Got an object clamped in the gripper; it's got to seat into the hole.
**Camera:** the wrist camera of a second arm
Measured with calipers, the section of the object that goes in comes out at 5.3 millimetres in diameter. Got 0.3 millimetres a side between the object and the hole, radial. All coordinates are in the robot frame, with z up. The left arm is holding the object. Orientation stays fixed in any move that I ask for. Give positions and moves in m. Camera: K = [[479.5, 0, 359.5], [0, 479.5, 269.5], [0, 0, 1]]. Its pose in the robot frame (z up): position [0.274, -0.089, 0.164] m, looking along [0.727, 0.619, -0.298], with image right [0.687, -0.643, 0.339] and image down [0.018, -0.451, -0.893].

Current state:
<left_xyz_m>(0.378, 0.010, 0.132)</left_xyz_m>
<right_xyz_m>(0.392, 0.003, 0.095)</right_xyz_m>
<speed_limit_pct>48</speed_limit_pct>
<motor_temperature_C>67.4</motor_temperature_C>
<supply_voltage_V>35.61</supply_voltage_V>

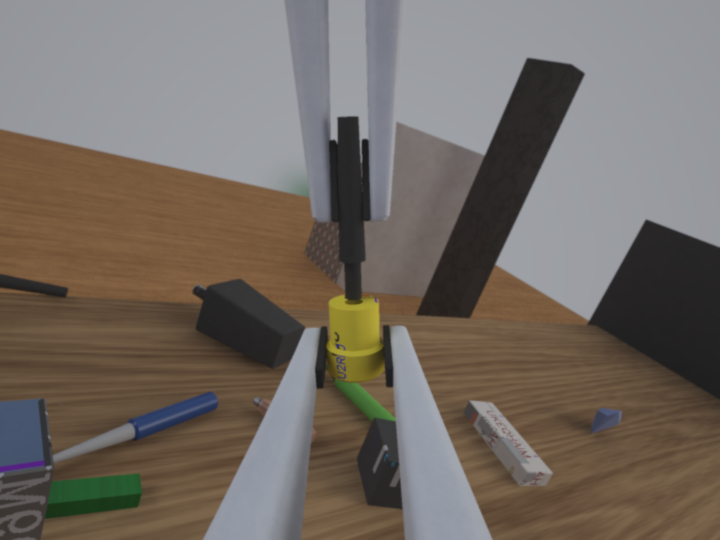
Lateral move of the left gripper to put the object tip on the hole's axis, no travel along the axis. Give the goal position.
(0.378, 0.010, 0.132)
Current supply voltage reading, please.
35.61 V
